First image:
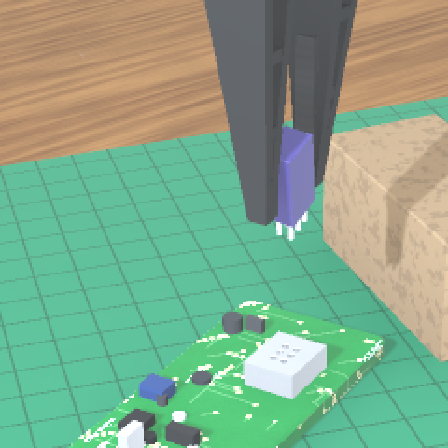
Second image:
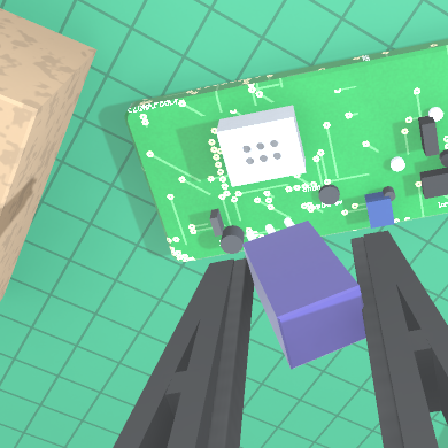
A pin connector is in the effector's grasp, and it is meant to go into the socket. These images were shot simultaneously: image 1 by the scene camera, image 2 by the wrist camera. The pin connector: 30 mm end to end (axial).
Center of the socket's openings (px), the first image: (285, 353)
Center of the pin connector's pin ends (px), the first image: (292, 227)
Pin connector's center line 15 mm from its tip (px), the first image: (289, 186)
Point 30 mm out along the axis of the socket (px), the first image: (284, 260)
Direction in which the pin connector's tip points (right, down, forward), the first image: [0.18, 0.61, 0.77]
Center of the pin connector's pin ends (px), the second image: (271, 236)
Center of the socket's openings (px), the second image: (261, 152)
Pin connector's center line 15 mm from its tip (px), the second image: (294, 275)
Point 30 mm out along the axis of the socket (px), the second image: (255, 221)
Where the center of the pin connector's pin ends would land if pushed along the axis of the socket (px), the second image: (276, 130)
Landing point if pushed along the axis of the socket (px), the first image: (293, 366)
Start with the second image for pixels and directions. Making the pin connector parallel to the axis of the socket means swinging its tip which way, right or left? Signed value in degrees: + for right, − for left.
15
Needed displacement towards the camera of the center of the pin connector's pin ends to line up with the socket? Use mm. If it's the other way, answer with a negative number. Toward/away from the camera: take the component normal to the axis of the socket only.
-6.6
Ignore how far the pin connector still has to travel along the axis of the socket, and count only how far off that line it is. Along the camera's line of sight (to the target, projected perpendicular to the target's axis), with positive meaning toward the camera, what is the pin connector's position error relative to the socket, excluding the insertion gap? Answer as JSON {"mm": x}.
{"mm": 6.6}
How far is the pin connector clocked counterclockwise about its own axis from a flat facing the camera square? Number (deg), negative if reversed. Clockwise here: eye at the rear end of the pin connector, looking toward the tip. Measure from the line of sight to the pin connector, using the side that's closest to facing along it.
-14
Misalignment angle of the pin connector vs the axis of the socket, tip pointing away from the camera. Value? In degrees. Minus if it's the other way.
13
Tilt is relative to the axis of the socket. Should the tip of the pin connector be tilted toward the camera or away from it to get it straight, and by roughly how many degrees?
Toward the camera, 13°
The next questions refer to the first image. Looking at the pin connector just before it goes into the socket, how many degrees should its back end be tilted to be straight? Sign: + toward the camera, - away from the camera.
-19°
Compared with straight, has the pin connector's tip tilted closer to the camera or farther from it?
Farther from the camera.
